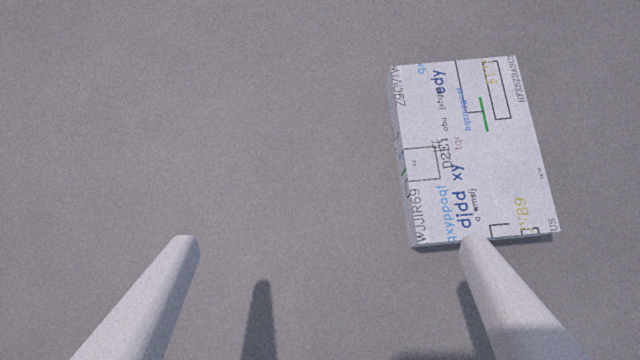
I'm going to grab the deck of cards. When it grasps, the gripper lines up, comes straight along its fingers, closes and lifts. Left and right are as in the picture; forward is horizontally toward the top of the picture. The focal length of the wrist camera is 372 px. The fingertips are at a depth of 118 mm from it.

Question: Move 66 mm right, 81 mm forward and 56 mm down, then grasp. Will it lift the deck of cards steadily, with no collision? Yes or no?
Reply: Yes

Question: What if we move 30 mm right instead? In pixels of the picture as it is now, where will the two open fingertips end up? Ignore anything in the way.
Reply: [292, 246] and [556, 246]

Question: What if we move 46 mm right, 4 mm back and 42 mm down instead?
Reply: [338, 264] and [536, 264]

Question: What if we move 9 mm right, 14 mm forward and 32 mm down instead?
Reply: [248, 219] and [451, 219]
